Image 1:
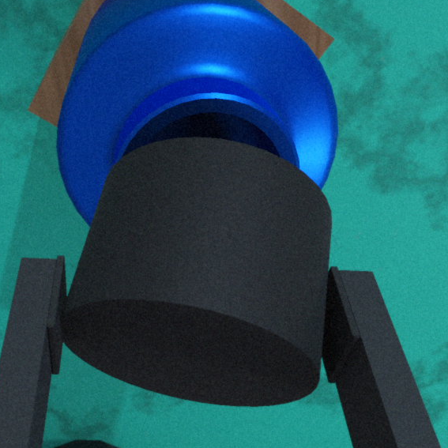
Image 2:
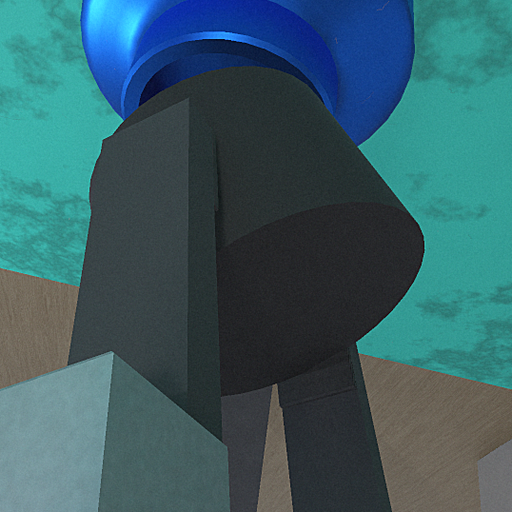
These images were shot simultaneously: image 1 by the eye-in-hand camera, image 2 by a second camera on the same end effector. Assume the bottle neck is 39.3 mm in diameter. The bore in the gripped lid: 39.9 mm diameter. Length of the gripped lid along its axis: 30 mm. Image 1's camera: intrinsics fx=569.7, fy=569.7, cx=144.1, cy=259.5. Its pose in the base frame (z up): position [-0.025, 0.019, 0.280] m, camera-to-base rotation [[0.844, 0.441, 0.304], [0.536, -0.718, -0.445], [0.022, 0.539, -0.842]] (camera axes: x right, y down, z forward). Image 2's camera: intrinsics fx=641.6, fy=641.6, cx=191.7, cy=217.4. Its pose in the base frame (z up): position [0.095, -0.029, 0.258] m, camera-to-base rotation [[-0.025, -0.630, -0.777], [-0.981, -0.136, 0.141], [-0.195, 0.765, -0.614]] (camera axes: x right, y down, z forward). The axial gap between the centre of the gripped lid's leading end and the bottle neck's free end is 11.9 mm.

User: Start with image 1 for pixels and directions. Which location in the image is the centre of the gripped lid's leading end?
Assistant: (213, 215)
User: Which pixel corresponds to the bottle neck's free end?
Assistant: (206, 188)
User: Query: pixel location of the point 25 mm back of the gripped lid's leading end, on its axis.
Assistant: (189, 335)
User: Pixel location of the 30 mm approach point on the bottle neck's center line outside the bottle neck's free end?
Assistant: (227, 267)
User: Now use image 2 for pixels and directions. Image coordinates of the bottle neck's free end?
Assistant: (224, 126)
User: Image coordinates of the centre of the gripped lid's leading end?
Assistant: (212, 174)
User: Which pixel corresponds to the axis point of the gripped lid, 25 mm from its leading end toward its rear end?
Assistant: (273, 286)
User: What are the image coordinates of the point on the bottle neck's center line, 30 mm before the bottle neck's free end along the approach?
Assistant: (192, 259)
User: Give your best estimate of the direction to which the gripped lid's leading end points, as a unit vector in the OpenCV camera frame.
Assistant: [-0.34, -0.70, 0.63]
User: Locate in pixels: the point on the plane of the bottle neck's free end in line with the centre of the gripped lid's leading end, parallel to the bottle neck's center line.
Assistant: (224, 126)
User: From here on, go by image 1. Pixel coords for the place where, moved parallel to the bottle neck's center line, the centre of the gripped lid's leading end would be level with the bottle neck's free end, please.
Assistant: (206, 188)
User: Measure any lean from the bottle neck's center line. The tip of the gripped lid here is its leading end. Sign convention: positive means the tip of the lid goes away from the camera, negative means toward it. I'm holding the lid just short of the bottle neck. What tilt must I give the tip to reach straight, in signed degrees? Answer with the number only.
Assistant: 23.2
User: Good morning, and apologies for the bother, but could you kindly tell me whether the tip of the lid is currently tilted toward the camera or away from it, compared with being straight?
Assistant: Toward
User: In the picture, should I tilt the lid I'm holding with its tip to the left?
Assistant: Yes
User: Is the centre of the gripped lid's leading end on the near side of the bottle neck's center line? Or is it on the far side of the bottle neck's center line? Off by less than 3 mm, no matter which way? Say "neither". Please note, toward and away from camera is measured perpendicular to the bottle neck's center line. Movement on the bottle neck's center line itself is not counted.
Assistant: neither
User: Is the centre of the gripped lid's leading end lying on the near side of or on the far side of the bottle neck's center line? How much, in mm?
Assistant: 0.0 mm
